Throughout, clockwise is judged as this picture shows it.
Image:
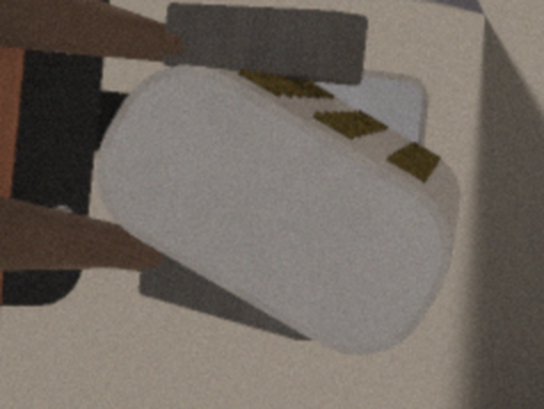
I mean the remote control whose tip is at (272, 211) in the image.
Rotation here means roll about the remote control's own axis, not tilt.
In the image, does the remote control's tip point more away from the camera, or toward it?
toward

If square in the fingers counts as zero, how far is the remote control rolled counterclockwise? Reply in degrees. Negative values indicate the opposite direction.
-23.9

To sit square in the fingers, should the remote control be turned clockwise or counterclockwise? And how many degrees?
23.9° counterclockwise
